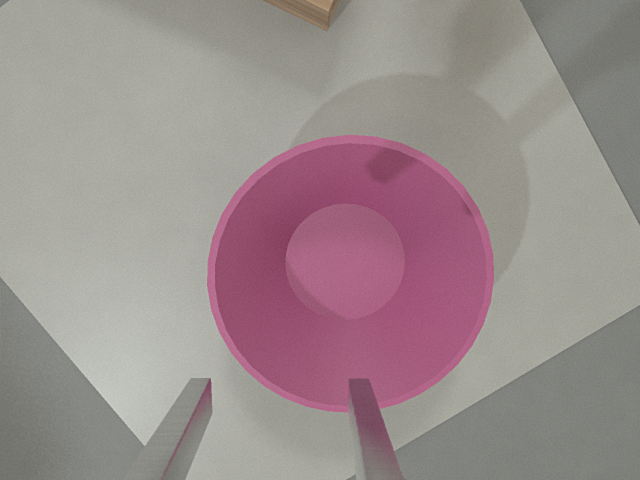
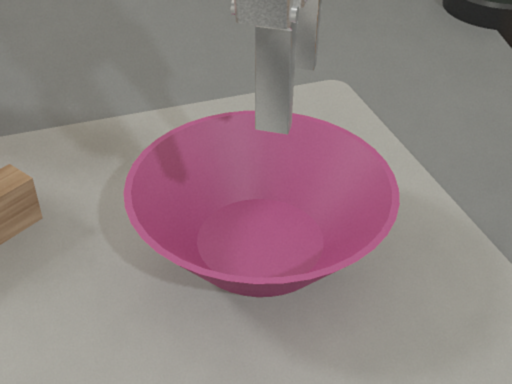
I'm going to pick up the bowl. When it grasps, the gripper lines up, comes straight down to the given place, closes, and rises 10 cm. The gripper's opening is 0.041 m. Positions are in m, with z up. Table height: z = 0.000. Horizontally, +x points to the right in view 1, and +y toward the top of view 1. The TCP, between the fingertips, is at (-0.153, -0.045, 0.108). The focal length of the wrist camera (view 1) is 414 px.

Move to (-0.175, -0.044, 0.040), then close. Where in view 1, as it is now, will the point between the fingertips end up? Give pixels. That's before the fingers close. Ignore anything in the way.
(243, 312)

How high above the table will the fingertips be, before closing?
0.040 m

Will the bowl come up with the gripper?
No.
